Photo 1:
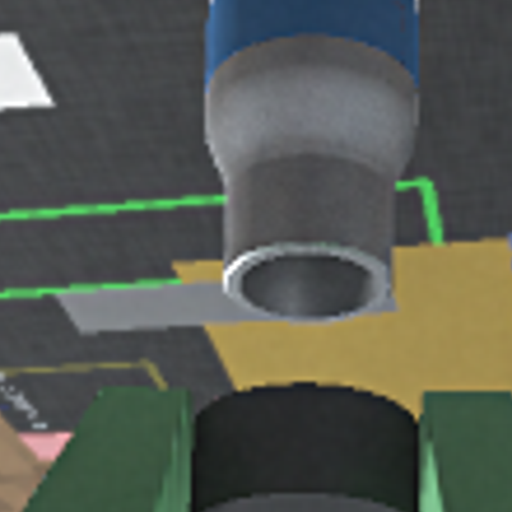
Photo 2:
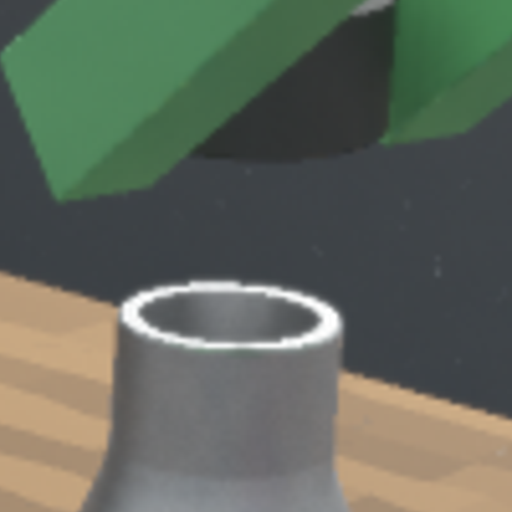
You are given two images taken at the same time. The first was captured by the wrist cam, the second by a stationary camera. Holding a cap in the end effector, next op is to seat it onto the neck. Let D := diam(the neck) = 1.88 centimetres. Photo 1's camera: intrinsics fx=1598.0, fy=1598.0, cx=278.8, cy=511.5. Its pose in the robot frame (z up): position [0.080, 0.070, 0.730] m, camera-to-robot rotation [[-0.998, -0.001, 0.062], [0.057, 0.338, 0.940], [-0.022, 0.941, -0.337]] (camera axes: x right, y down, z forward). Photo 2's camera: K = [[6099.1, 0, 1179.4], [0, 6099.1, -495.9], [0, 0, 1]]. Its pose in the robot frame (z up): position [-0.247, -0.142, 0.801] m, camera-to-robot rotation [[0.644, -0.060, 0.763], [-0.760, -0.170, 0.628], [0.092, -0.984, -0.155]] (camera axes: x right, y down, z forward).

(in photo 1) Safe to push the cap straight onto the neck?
Yes. It's lined up and straight, so guide it straight on.

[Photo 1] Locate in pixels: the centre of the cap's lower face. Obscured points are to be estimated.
(306, 428)

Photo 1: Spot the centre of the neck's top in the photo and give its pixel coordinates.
(308, 287)

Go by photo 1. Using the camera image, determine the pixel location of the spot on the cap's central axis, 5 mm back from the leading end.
(305, 471)

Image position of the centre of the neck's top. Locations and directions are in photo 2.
(230, 316)

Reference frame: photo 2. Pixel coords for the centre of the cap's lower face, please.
(242, 122)

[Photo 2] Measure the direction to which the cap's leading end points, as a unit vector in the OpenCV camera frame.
[-0.09, 0.98, 0.16]

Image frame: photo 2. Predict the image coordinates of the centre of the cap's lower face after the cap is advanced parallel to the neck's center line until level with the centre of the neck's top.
(229, 315)

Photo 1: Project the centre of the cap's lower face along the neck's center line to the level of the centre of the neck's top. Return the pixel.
(308, 287)
